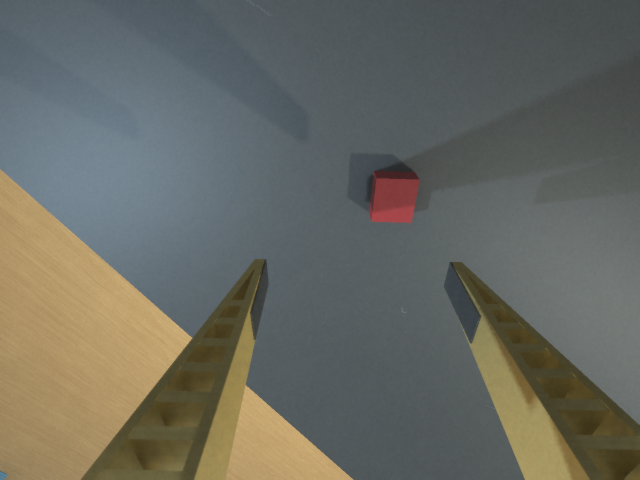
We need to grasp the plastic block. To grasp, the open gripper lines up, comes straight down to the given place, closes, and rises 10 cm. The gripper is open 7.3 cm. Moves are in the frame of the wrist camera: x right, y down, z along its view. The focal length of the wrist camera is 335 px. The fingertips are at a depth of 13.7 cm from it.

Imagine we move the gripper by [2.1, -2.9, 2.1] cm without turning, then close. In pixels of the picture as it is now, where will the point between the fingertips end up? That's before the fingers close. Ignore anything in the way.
[396, 206]

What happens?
The fingers miss it, and close on air.

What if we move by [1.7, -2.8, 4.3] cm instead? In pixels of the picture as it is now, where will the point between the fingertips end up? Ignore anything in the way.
[379, 212]

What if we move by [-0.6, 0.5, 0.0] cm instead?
[341, 285]

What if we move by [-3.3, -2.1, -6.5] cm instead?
[235, 206]
